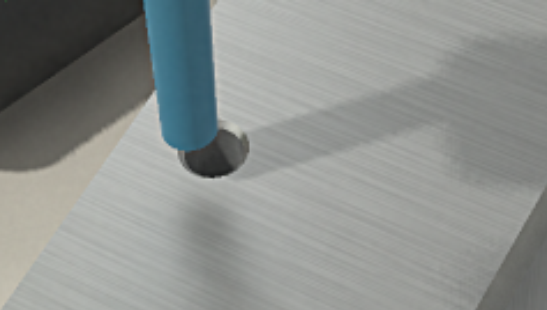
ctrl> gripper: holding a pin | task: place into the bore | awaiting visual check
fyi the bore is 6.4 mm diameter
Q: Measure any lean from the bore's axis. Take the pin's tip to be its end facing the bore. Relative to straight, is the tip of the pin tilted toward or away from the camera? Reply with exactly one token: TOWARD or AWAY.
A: TOWARD
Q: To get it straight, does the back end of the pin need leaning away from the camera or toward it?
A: Toward the camera
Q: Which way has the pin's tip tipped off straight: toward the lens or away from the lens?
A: Toward the lens, by 3°.
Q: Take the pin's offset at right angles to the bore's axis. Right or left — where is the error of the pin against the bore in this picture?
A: Left
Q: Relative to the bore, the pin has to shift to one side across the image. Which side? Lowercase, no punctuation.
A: right
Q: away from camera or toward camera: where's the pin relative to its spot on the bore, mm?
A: toward camera, 2.2 mm
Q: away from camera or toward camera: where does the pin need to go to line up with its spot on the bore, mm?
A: away from camera, 2.2 mm
